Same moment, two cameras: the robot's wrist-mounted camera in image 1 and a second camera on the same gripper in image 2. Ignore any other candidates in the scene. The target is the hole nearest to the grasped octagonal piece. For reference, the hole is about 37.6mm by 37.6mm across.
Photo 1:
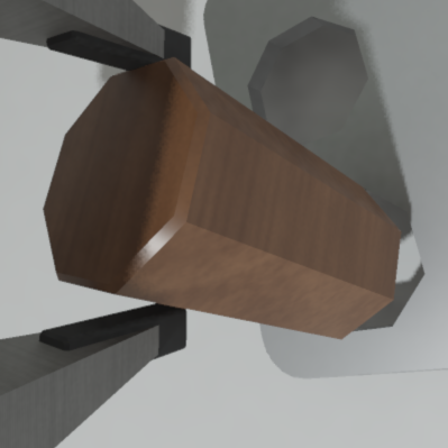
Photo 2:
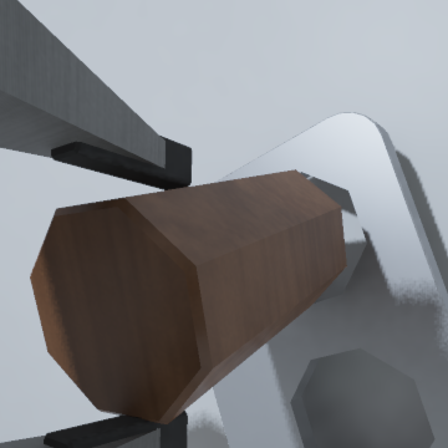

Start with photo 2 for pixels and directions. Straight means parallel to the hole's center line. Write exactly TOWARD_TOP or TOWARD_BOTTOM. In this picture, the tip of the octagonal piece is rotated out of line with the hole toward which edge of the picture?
TOWARD_TOP
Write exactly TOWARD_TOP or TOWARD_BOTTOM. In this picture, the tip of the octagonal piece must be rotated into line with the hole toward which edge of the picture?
TOWARD_BOTTOM
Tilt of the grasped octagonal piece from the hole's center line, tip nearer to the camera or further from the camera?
further
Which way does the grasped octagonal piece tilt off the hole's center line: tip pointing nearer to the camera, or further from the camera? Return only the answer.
further
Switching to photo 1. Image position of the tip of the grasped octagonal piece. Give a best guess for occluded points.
(326, 258)
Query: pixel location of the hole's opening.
(345, 258)
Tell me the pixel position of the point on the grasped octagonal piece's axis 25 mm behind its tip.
(269, 234)
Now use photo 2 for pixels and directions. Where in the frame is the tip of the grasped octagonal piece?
(279, 240)
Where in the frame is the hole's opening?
(298, 241)
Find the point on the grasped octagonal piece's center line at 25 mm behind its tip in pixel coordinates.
(235, 260)
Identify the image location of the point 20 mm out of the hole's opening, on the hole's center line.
(264, 240)
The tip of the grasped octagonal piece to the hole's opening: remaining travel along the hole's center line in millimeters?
11.5 mm
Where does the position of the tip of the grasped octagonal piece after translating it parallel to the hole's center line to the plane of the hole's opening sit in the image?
(297, 241)
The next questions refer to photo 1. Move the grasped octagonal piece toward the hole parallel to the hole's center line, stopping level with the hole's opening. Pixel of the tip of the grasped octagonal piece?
(345, 258)
